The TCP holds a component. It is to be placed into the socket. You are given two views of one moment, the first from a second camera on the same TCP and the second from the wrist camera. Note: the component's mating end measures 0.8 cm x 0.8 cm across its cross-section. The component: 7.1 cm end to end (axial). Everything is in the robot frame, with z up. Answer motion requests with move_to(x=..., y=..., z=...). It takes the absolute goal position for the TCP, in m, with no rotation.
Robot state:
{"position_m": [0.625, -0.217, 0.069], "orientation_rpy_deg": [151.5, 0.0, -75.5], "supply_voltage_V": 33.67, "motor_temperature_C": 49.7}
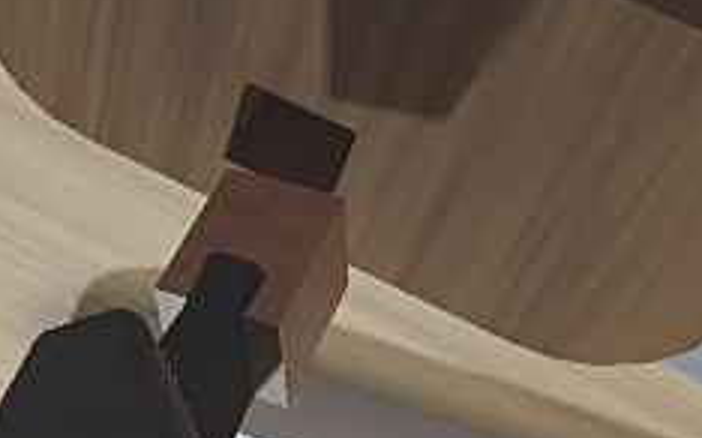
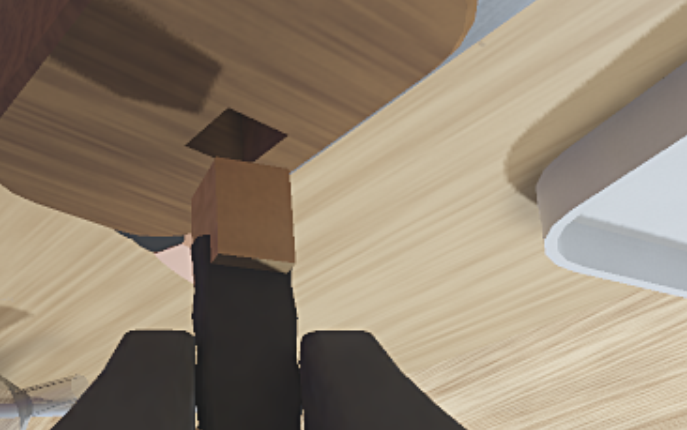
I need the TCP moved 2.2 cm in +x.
move_to(x=0.647, y=-0.217, z=0.069)
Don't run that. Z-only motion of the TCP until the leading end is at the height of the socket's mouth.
move_to(x=0.625, y=-0.217, z=0.061)
